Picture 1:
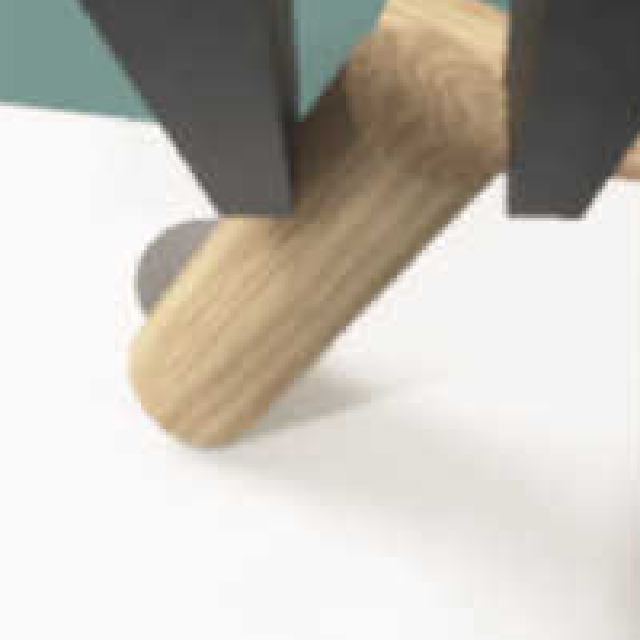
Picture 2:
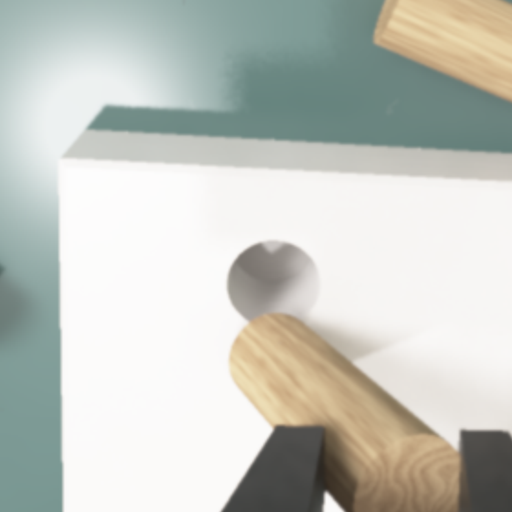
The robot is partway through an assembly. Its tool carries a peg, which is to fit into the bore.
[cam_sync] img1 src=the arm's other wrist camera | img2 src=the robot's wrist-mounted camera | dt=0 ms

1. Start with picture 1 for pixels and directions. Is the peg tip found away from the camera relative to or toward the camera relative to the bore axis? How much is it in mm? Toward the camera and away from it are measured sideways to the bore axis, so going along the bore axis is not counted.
13.8 mm toward
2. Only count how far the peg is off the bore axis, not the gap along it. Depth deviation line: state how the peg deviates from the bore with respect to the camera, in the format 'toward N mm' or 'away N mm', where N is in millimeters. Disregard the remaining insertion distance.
toward 13.8 mm
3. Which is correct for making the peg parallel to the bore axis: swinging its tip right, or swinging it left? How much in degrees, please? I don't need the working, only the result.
19 deg right
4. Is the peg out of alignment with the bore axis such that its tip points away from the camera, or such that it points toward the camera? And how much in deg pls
5 deg toward
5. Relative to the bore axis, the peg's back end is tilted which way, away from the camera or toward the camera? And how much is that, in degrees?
5 deg away
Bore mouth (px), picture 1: (207, 282)
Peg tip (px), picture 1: (198, 375)
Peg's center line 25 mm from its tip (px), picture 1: (281, 279)
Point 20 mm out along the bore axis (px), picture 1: (214, 205)
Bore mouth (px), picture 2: (273, 284)
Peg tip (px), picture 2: (272, 356)
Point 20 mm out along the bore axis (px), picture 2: (274, 324)
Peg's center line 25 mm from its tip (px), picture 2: (319, 403)
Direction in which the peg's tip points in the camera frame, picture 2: [-0.43, -0.21, 0.88]
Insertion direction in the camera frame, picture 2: [-0.12, -0.30, 0.95]
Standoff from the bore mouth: 3.1 mm
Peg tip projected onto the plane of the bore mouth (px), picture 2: (272, 350)
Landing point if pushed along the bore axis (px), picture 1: (197, 385)
